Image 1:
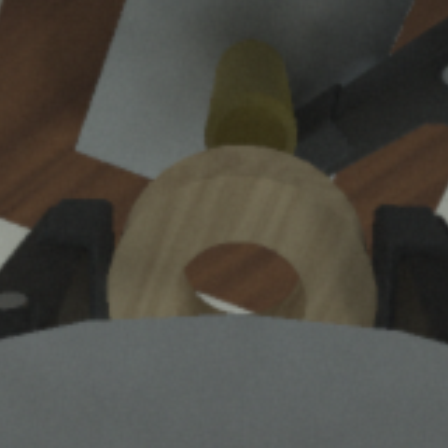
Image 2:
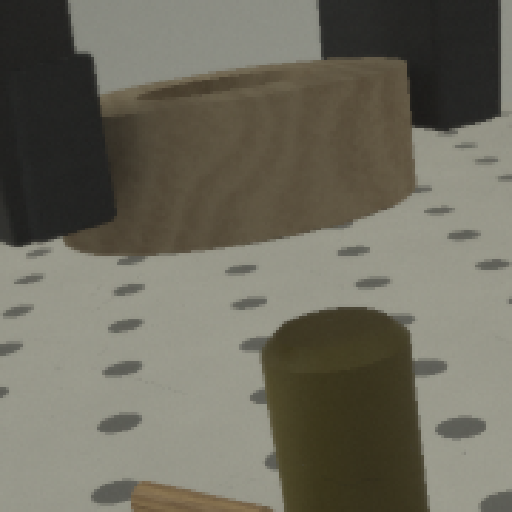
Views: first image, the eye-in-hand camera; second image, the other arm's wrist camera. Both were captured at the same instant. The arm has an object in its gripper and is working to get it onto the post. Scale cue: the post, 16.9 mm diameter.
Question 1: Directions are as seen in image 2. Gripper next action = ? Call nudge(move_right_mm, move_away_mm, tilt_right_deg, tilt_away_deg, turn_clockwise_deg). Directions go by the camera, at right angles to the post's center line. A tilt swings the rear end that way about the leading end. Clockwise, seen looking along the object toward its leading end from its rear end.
nudge(8.9, -16.6, 0, -2, 0)
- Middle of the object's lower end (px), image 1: (242, 260)
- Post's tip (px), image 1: (250, 140)
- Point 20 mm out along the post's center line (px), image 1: (250, 174)
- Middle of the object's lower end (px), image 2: (239, 207)
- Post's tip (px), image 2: (332, 326)
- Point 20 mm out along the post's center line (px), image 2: (312, 148)
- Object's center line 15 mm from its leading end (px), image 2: (223, 84)
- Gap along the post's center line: 10.9 mm
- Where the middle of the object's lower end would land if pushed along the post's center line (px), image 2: (251, 294)
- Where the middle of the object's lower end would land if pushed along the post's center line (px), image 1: (242, 236)
